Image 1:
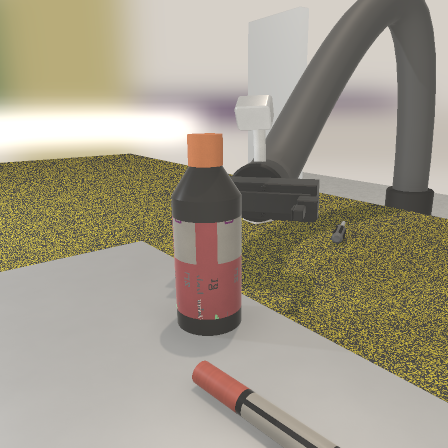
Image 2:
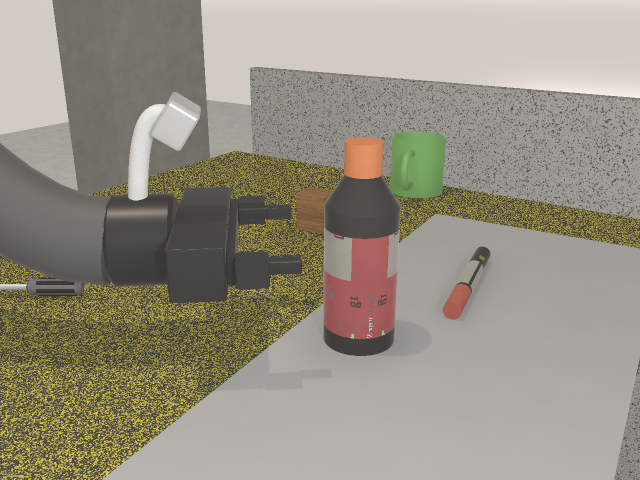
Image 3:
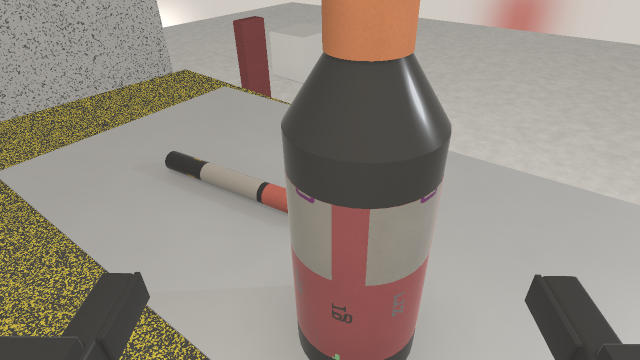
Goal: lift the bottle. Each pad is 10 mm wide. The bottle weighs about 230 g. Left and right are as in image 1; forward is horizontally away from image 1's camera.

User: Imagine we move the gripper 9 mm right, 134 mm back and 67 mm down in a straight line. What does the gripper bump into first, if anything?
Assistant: The bottle
